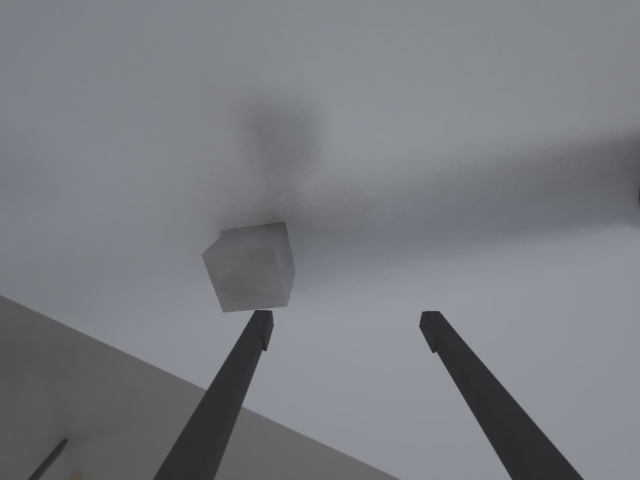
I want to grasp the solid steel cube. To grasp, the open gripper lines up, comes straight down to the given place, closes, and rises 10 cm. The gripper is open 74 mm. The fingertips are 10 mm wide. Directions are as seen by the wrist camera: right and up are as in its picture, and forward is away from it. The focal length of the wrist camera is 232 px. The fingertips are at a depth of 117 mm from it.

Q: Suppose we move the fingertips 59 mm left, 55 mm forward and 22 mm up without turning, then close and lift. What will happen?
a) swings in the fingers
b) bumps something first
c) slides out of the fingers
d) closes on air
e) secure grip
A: e
